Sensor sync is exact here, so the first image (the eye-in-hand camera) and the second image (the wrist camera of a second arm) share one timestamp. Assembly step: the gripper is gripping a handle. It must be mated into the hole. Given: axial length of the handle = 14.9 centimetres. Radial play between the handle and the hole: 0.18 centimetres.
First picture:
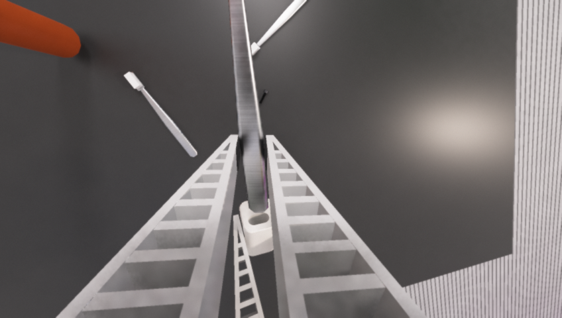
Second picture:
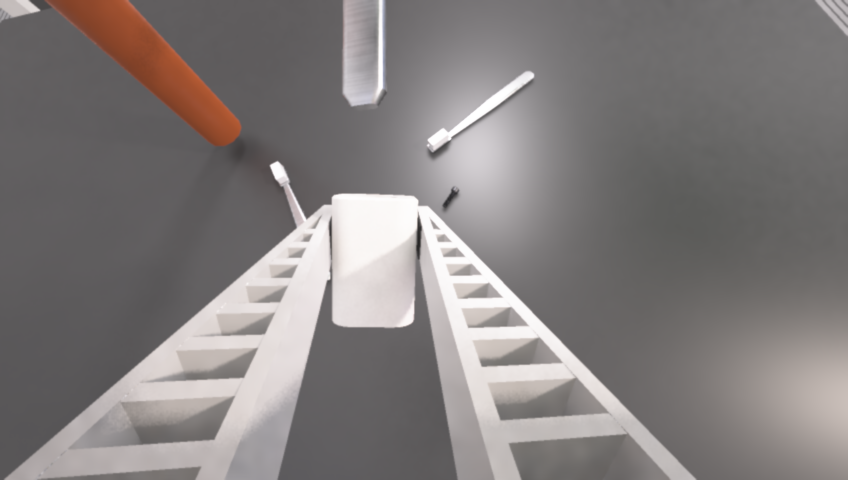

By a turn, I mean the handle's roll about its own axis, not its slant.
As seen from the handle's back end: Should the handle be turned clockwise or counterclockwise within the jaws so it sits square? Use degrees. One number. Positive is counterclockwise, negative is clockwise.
8
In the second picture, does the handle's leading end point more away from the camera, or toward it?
toward
